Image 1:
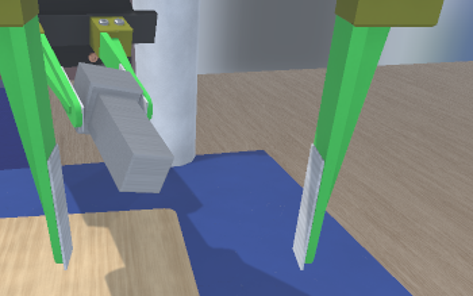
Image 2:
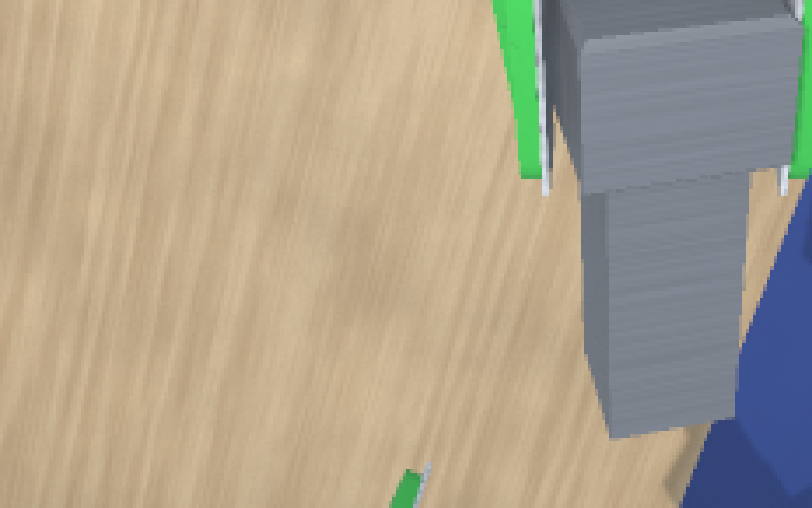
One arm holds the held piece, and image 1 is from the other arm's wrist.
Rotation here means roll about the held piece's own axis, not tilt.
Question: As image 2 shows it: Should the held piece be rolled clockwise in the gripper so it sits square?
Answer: Yes

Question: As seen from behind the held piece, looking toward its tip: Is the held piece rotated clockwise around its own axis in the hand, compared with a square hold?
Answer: No

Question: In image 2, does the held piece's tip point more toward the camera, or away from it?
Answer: Away

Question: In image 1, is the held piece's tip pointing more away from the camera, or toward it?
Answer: Toward
